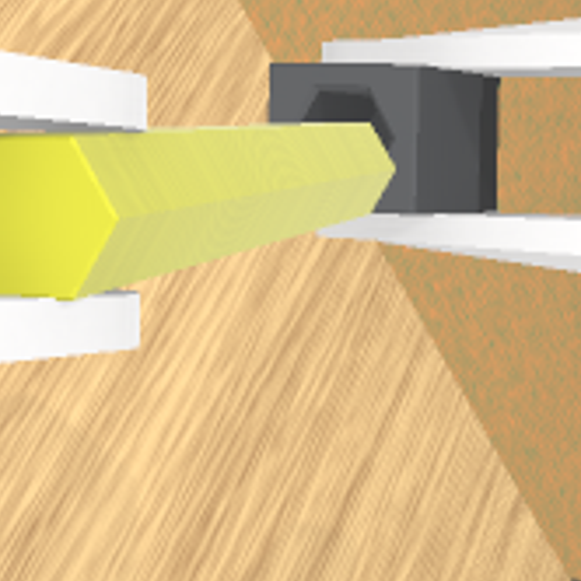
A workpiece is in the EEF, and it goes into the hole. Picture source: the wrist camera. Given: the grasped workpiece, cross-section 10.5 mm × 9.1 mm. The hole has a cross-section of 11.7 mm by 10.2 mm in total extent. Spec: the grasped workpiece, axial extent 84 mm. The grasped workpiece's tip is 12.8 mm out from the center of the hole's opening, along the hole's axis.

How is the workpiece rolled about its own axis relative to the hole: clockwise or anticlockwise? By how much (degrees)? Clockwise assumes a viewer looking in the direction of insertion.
1° anticlockwise
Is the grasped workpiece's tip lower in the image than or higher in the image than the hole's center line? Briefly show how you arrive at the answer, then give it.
Tip at (344, 168), hole at (339, 137)
Gap along the axis ≈ 12.8 mm
Pushed straight in, it lands at (396, 169)
Its miss has a component of 29.4 px toward the bottom of the picture
Scale that way ≈ 9.36 px/mm
Offset = 29.4 / 9.36 = 3.1 mm
Answer: Lower
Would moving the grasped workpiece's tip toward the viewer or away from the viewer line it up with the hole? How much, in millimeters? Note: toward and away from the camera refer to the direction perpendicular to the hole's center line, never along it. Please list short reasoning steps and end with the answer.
Tip at (344, 168), hole at (339, 137)
Gap along the axis ≈ 12.8 mm
Pushed straight in, it lands at (396, 169)
Its miss has a component of 57.8 px toward the viewer
Scale that way ≈ 8.53 px/mm
Offset = 57.8 / 8.53 = 6.8 mm
Answer: 6.8 mm away
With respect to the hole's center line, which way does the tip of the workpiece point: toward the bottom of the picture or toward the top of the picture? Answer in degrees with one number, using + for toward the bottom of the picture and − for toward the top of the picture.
-2
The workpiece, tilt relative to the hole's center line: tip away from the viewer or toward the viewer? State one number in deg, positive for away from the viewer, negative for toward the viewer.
13
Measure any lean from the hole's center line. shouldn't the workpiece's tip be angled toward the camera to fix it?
yes
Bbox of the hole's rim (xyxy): [293, 90, 386, 185]
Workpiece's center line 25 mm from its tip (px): (284, 177)
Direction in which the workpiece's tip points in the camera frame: [0.14, -0.05, 0.99]
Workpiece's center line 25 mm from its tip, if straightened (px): (222, 165)
